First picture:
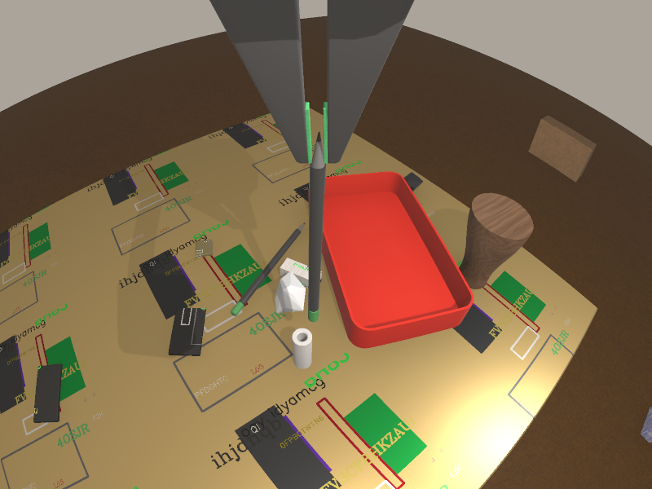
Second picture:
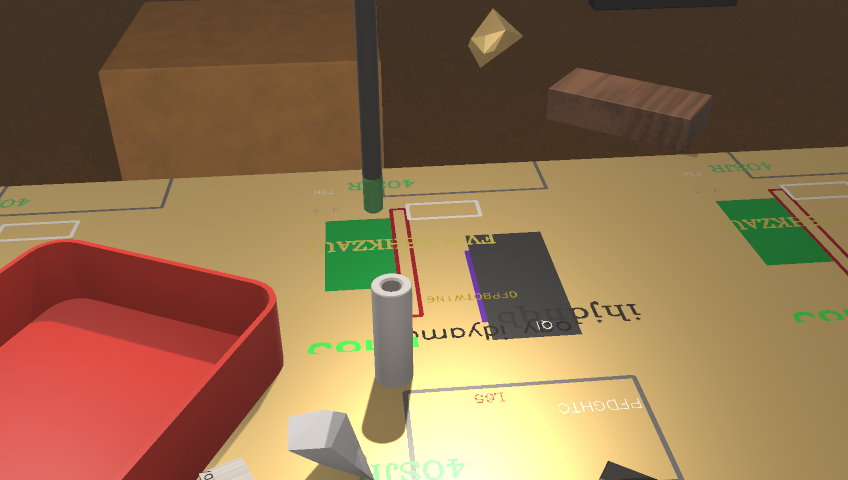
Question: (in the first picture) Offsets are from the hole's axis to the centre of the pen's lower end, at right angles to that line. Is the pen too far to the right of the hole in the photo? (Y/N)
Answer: Y
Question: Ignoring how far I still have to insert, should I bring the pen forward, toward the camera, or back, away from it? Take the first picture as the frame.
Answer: I should bring it back.
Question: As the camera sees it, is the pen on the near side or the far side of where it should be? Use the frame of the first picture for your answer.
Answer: the near side
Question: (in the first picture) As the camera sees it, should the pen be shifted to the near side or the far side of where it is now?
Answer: the far side
